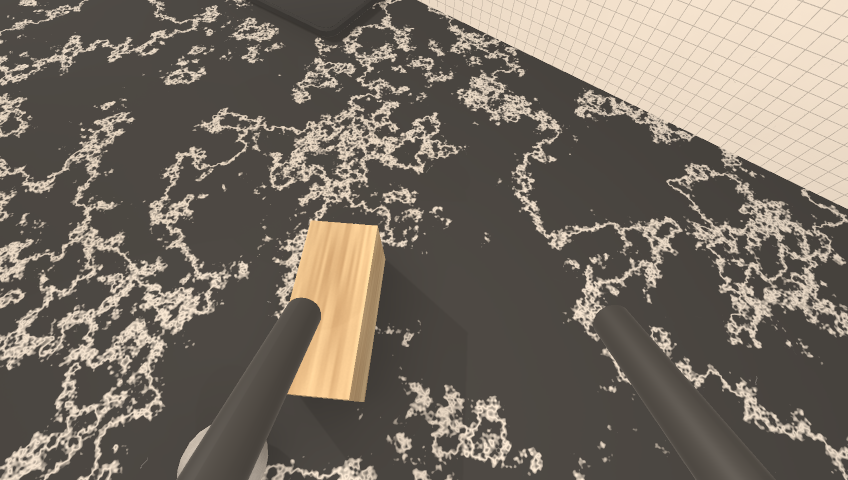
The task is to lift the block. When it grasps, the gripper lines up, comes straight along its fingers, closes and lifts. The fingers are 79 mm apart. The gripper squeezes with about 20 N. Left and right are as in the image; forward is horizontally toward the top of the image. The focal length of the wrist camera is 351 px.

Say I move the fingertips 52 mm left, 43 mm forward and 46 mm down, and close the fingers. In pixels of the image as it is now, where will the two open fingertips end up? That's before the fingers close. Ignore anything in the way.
(245, 245) and (417, 249)

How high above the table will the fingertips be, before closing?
50 mm

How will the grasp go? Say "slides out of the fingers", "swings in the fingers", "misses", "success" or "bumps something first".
misses

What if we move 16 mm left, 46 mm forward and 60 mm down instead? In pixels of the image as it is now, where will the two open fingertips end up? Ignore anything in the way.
(331, 251) and (489, 255)

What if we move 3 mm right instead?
(330, 312) and (601, 318)

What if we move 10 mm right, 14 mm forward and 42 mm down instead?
(375, 303) and (565, 308)

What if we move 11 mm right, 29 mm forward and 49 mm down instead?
(380, 275) and (554, 279)

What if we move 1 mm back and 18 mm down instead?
(334, 327) and (570, 333)

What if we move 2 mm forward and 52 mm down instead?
(352, 339) and (538, 343)
